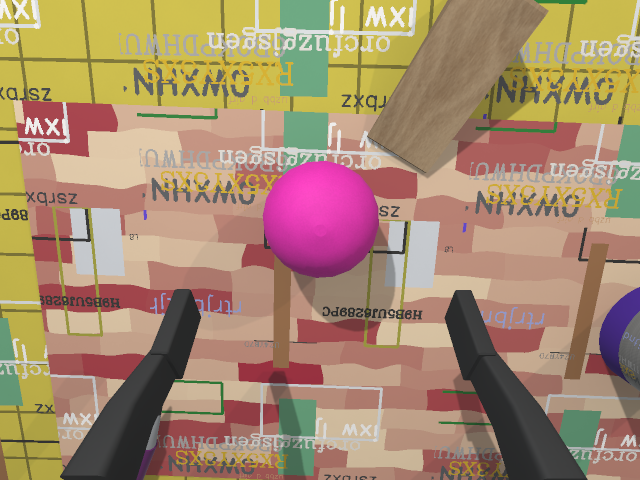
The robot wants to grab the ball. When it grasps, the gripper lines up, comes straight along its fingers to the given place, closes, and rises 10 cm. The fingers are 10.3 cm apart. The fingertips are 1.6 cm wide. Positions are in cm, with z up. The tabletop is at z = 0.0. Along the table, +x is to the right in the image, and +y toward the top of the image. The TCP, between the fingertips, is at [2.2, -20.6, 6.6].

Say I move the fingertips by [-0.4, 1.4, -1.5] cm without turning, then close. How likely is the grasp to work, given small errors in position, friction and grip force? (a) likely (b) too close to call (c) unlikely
c

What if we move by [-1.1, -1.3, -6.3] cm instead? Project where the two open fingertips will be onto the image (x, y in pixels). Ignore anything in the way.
[217, 283] and [392, 283]

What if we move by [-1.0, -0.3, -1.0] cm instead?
[182, 301] and [418, 301]

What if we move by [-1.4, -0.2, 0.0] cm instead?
[164, 307] and [415, 308]

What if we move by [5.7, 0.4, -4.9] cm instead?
[332, 262] and [523, 262]
